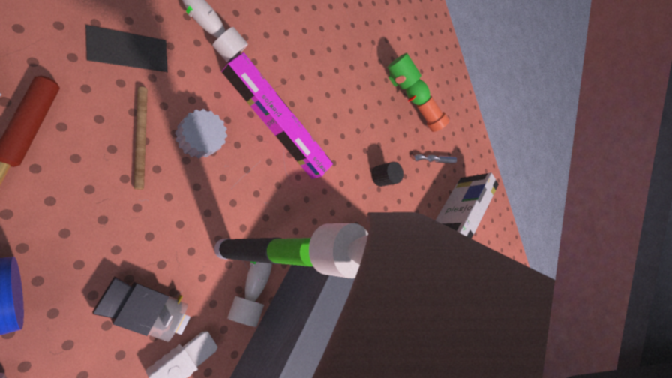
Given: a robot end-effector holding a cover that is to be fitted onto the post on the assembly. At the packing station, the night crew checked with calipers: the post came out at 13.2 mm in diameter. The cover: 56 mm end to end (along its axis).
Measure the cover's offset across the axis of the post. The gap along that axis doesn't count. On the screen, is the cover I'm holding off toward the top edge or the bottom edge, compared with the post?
top

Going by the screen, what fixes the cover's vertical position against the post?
Bring it lower

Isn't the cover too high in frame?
Yes

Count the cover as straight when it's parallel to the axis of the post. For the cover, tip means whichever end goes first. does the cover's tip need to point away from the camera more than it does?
yes

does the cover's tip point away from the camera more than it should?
no
